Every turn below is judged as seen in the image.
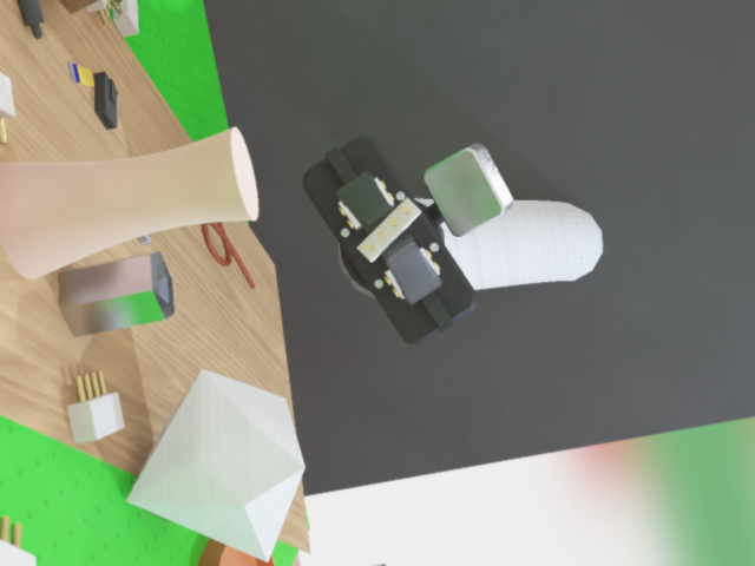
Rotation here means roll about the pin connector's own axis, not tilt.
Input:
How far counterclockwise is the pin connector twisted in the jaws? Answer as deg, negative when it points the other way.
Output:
+12

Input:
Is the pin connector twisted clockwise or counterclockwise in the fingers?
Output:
Counterclockwise
